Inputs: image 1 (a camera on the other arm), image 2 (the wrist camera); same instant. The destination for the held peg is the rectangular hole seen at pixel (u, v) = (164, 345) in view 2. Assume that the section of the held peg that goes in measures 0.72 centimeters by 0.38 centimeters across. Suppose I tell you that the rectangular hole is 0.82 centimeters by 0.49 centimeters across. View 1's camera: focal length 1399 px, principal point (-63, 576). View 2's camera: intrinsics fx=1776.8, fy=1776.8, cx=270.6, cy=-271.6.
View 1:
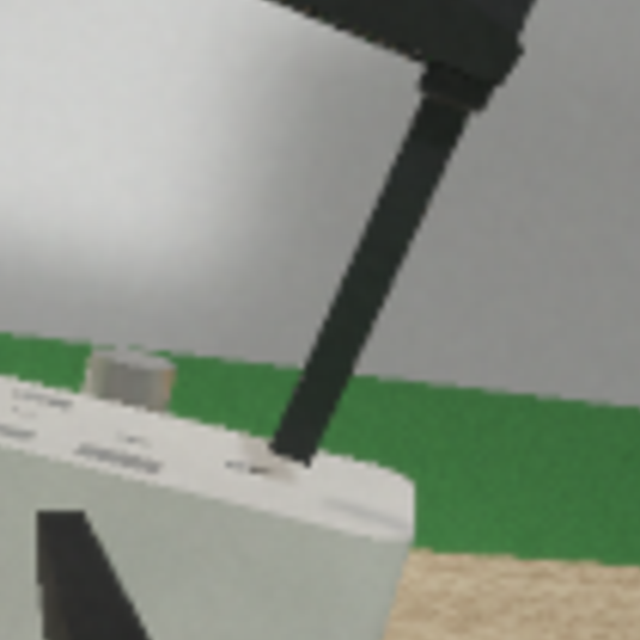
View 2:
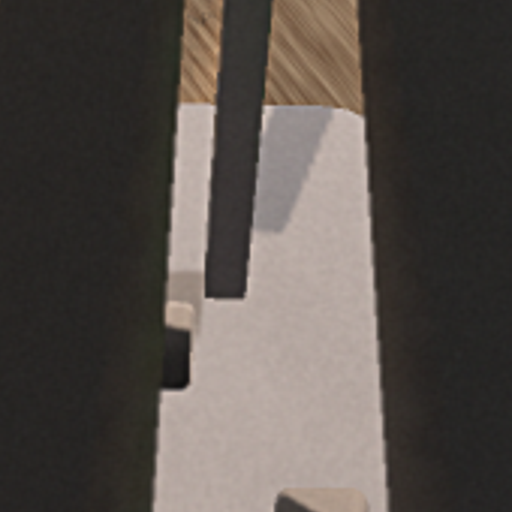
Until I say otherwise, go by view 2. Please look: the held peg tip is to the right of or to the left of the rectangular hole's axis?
Right
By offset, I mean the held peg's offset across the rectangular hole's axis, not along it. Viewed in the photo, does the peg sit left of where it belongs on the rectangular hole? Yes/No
No
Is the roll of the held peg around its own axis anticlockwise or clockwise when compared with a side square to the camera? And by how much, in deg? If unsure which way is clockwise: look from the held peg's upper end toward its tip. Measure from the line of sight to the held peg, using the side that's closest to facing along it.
Anticlockwise, 3°
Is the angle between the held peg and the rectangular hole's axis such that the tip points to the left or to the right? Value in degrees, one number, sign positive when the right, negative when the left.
-3
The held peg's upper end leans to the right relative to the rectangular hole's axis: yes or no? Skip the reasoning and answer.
Yes
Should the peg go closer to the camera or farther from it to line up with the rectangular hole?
Closer
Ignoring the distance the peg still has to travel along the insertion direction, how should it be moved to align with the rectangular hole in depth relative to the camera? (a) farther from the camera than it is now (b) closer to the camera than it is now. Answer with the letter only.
b
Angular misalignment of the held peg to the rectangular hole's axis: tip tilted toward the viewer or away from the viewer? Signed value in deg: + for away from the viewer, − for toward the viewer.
-9
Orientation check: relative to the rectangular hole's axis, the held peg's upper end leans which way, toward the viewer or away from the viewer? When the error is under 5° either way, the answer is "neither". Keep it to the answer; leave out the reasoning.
Away
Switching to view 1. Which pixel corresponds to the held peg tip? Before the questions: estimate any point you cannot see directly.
(288, 456)
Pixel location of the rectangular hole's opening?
(252, 469)
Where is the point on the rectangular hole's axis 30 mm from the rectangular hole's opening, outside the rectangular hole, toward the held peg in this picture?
(298, 288)
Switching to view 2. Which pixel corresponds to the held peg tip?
(225, 268)
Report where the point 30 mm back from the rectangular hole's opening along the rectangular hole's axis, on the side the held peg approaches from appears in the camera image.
(155, 173)
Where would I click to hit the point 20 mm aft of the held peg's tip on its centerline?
(237, 123)
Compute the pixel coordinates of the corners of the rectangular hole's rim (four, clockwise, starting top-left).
(141, 304), (191, 305), (189, 388), (136, 387)
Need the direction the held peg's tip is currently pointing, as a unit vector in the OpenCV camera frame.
[-0.07, 0.81, 0.58]
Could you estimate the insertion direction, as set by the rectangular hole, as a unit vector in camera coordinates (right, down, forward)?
[-0.02, 0.71, 0.70]
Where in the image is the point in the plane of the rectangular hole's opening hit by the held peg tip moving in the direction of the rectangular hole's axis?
(225, 293)
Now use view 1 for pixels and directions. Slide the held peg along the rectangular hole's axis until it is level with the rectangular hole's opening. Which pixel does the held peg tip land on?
(281, 484)
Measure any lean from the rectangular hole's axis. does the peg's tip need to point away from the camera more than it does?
no
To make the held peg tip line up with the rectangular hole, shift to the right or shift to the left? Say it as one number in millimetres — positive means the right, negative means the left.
-5.2
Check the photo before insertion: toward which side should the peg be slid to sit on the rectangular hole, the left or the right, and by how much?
The left, 5.2 mm
